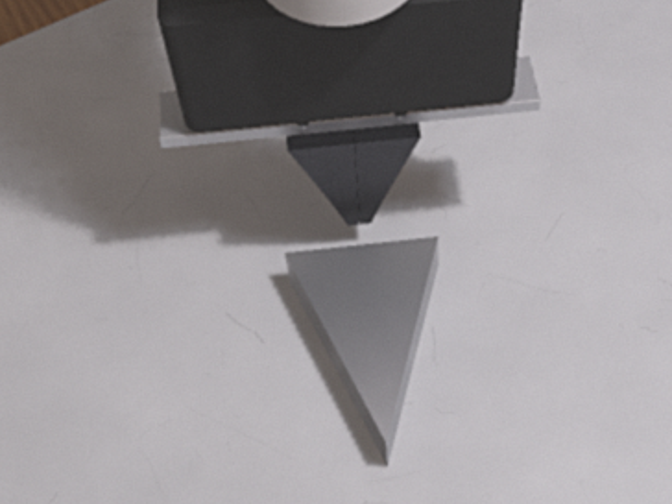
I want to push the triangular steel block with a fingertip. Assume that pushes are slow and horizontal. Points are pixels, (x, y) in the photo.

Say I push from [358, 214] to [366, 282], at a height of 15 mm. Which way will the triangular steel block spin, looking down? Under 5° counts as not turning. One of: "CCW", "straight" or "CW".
straight
